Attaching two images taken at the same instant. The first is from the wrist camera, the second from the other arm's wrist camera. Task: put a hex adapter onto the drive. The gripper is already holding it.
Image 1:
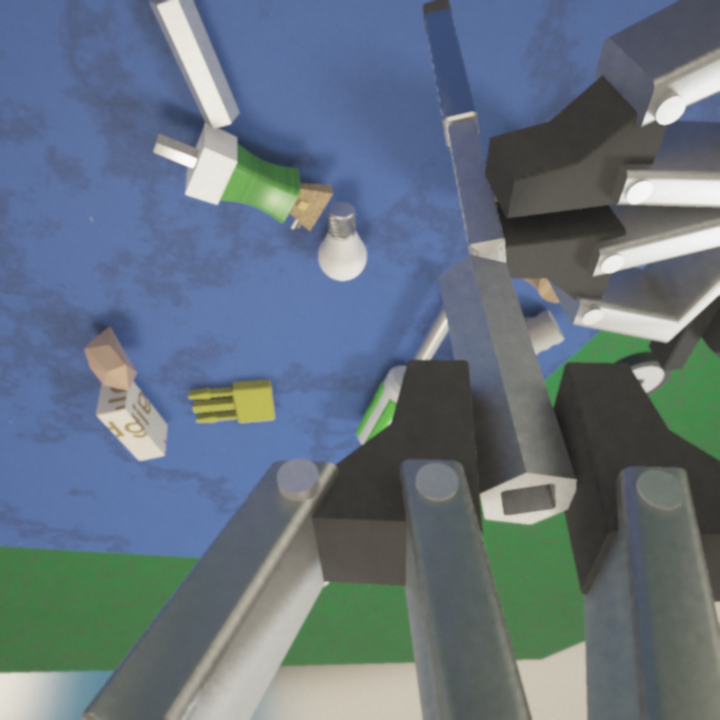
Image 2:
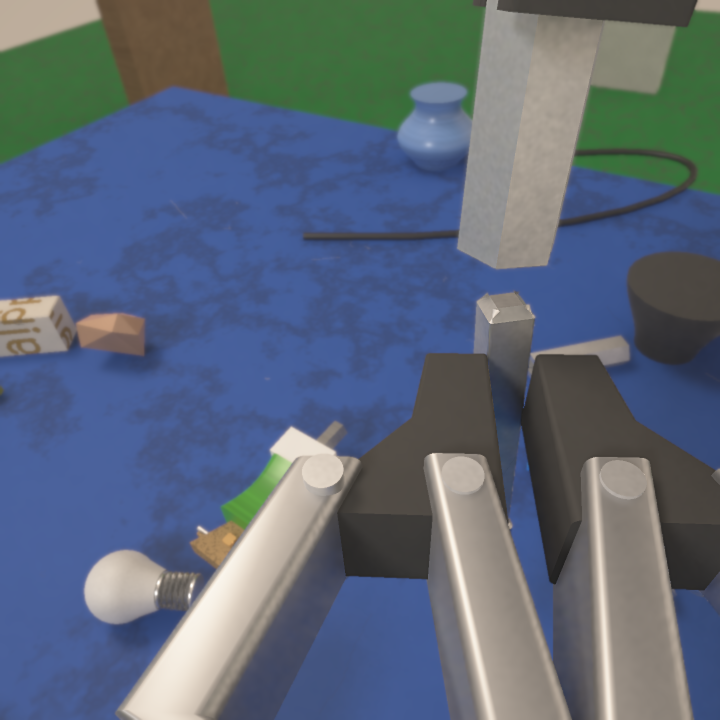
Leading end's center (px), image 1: (473, 283)
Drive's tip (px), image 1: (489, 259)
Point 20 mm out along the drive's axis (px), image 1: (506, 342)
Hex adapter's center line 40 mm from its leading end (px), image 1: (523, 478)
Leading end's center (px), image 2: (505, 247)
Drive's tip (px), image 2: (506, 300)
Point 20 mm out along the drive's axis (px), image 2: (520, 149)
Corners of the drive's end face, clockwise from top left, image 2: (481, 293), (517, 288), (531, 307), (493, 312)
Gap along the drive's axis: 6 mm
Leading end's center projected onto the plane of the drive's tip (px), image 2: (502, 287)
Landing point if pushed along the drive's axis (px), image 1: (469, 260)
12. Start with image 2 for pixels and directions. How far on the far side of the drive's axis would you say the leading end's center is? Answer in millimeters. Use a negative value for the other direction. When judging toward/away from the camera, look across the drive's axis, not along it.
4
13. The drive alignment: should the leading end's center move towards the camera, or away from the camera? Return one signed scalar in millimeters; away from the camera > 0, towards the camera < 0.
-4
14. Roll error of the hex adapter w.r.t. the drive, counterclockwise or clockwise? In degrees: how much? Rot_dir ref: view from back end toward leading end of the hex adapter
0 degrees
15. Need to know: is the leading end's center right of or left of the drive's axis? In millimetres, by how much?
Left, 1 mm
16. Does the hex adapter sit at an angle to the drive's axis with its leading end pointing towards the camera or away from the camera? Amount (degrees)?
Away, 1 degree
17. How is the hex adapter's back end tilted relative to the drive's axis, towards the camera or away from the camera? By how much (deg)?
Towards, 1 degree
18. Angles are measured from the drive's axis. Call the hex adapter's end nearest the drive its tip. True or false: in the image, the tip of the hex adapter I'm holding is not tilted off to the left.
False
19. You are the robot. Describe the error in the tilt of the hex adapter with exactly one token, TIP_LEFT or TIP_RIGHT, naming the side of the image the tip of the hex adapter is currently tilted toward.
TIP_LEFT
